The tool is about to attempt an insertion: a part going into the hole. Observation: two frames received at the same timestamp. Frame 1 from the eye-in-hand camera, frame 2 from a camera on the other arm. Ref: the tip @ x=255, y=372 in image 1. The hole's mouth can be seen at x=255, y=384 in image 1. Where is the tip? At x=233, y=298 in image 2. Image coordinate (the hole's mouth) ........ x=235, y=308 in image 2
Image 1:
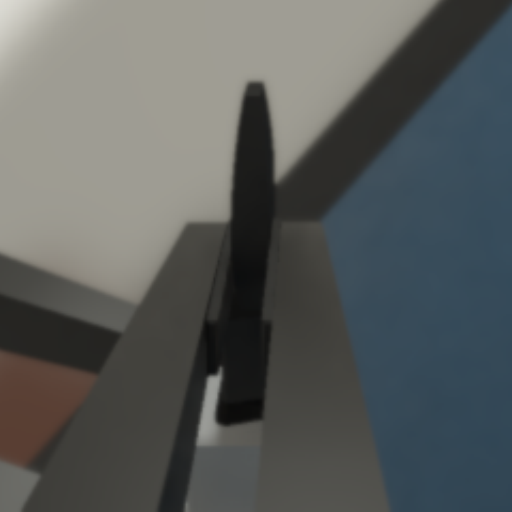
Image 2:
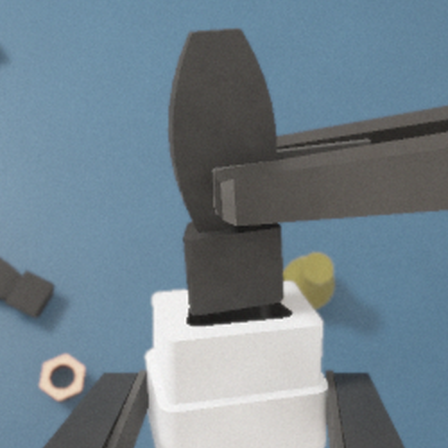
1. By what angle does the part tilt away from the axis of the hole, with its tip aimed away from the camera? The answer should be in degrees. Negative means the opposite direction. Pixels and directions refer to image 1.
-4

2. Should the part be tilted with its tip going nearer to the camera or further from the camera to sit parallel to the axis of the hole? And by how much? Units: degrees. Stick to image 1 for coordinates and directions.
4 degrees further

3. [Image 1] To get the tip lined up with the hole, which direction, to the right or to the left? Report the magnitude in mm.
0 mm

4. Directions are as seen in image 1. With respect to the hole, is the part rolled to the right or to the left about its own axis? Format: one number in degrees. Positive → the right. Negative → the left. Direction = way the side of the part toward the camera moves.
0
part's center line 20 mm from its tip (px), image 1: x=254, y=253
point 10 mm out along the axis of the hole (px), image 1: x=253, y=328
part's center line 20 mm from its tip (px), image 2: x=225, y=188
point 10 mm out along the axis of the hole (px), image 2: x=236, y=255
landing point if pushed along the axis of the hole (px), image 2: x=233, y=308
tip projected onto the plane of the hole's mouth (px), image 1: x=255, y=382

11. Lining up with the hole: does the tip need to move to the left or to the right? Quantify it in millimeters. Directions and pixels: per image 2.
0 mm
